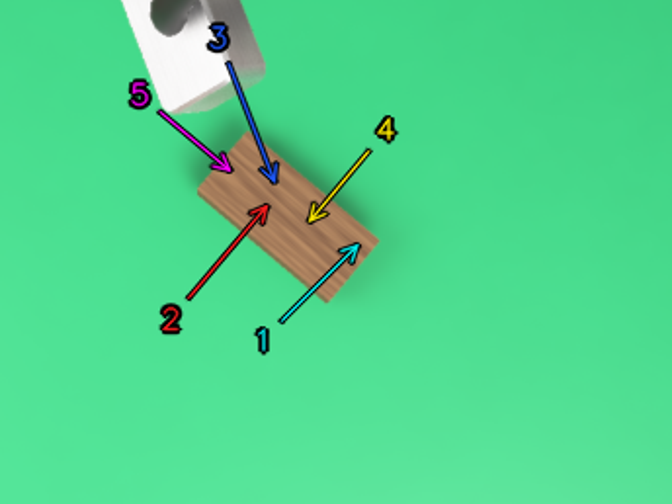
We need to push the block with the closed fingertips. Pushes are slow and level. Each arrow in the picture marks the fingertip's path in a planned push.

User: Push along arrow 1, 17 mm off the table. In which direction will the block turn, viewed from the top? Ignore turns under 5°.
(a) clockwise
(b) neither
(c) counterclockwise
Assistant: c
